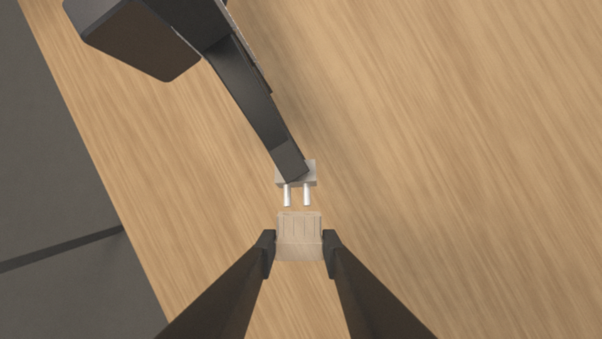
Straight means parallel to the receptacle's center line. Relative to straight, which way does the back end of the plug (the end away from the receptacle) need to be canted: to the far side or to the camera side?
Camera side

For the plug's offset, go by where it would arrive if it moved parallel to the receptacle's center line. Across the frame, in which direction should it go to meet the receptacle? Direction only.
right

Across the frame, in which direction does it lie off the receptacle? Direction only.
left
